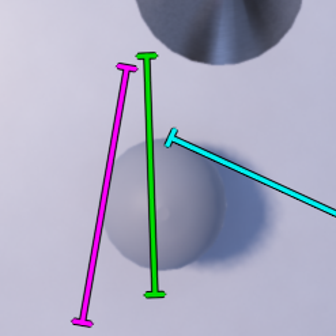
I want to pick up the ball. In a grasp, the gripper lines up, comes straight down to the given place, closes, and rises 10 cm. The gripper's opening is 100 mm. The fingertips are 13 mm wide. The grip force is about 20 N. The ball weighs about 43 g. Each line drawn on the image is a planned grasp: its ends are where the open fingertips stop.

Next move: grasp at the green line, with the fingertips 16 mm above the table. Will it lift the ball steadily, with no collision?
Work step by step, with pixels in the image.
Open fingertips: [146, 55] and [155, 294]
Way in: clear.
The fingers overlap it by 35 mm from their tips.
Width at the pads: 50 mm
Once gripped, the pads press on it head-on.
Weight: about 43 g
Center of mass: [163, 202], 5 mm horizontally from the middle of where it's gripped
The pads can hold that.
Answer: Yes.
